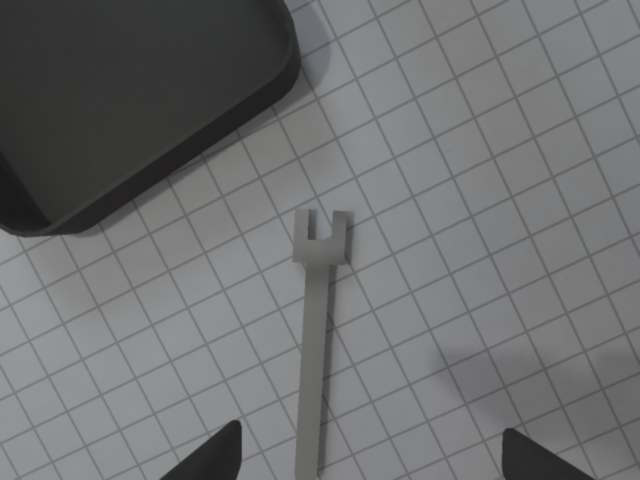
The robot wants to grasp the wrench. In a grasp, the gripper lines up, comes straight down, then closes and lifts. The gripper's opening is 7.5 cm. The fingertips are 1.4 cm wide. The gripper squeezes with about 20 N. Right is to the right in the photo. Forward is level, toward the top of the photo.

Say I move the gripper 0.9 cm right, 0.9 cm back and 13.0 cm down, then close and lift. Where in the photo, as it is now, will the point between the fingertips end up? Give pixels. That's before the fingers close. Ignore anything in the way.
(366, 334)

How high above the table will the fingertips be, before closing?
0.3 cm

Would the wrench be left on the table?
Yes
